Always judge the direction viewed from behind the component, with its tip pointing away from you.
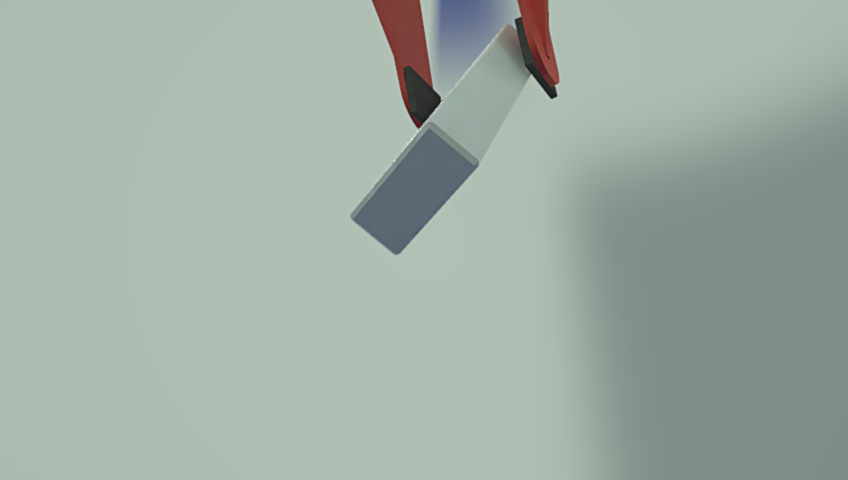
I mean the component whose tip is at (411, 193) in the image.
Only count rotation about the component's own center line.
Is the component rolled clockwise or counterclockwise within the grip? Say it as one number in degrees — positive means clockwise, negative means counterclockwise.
27

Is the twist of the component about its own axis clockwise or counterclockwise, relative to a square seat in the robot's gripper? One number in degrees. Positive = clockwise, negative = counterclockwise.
27
